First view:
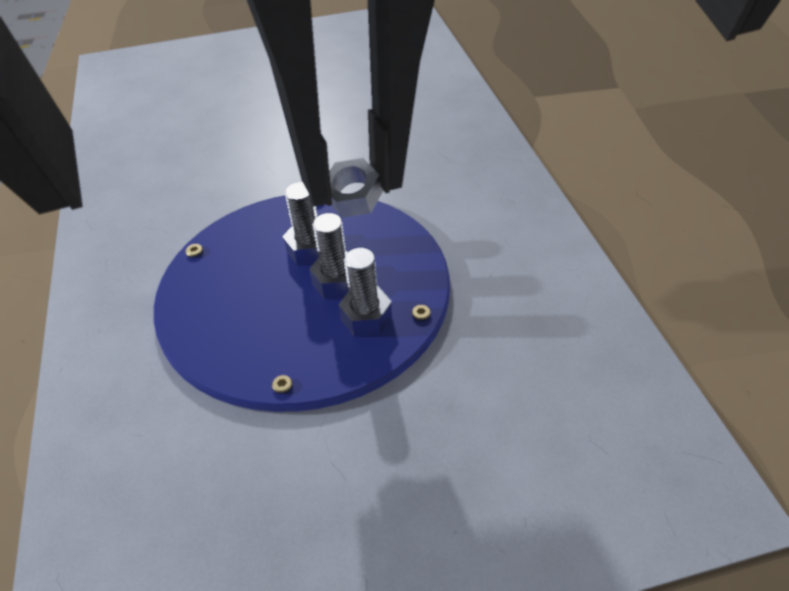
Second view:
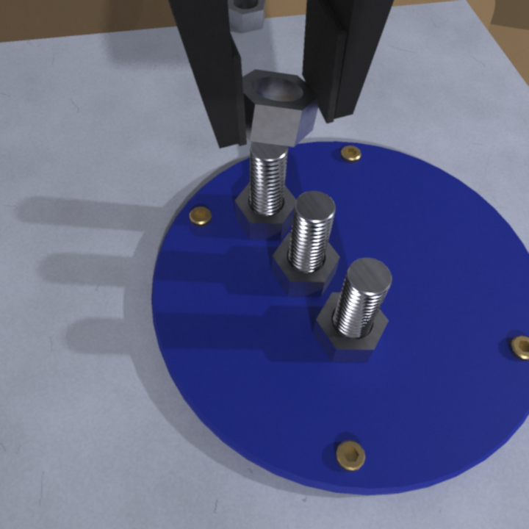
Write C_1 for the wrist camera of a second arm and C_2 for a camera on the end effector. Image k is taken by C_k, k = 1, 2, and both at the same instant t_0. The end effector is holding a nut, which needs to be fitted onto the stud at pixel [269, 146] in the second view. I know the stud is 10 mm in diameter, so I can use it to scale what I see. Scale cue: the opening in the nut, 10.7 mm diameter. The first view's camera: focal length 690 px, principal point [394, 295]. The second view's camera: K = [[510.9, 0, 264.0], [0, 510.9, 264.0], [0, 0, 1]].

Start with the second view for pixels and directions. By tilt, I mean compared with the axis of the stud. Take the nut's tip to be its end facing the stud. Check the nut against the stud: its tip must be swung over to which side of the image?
Right
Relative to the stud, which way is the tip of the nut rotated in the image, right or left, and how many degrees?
Left, 6.5 degrees
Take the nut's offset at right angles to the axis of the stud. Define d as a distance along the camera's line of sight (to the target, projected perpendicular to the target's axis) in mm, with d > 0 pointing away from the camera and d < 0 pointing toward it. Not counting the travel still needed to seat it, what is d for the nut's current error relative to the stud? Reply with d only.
-11
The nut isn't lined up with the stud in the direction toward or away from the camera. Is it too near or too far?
Too near
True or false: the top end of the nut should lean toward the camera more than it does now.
True
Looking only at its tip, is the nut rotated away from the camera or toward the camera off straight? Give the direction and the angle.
Toward the camera, 13.4°
